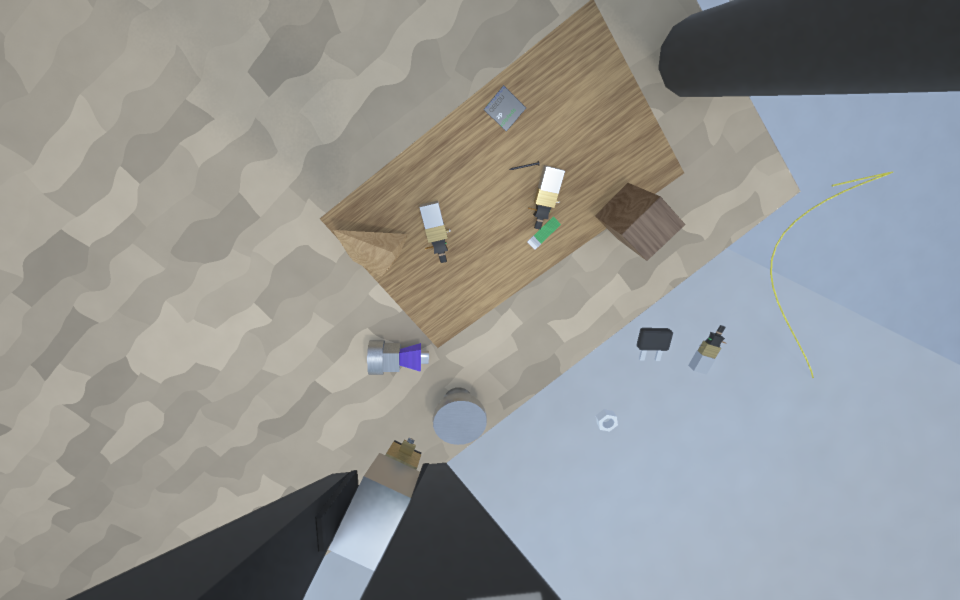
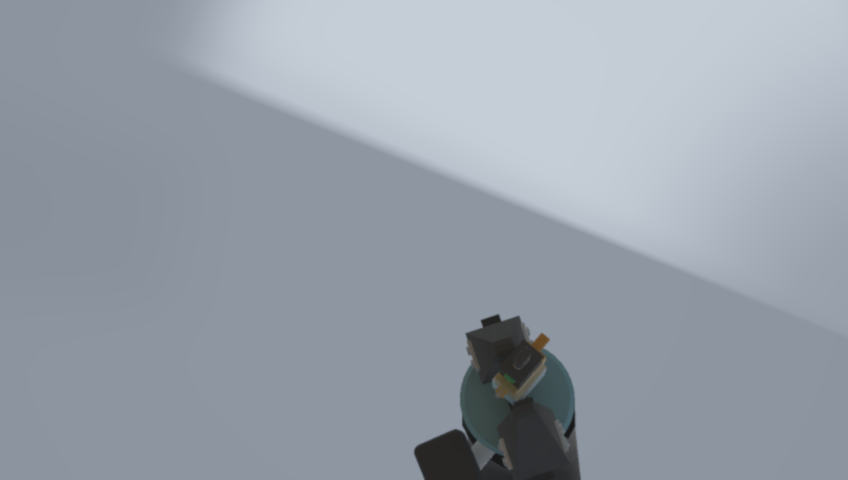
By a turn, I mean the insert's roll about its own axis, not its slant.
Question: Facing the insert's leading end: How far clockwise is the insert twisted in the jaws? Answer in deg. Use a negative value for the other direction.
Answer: -31

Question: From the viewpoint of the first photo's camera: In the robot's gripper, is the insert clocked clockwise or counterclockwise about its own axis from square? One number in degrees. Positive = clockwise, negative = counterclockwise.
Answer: 31

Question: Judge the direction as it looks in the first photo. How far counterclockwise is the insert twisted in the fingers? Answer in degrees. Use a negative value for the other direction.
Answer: -31
